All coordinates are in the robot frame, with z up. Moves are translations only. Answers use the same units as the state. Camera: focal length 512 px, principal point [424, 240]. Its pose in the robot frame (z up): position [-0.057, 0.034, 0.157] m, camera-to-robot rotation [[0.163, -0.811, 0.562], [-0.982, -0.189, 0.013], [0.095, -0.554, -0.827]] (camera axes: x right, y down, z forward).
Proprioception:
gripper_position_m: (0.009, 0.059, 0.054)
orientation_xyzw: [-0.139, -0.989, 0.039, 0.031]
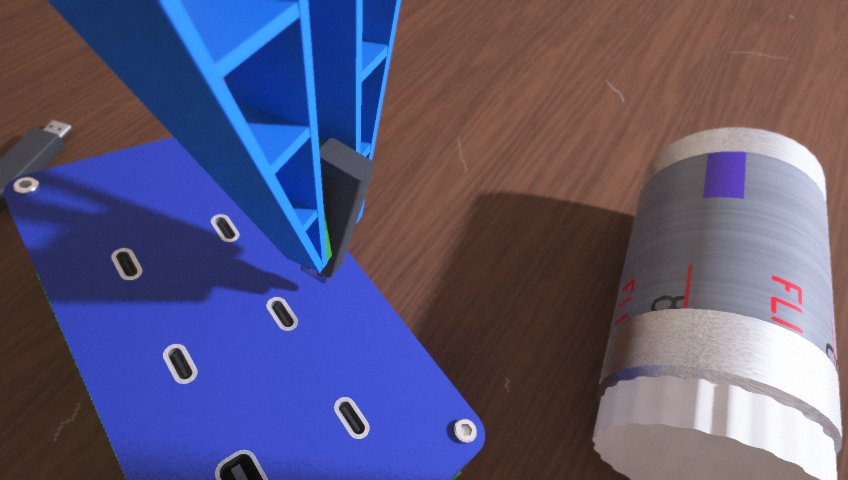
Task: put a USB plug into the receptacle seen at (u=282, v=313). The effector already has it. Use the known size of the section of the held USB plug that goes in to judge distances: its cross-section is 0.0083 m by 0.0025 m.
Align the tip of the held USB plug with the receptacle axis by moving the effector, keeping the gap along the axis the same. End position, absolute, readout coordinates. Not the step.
(-0.001, 0.064, 0.056)

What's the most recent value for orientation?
[-0.139, -0.989, 0.039, 0.031]
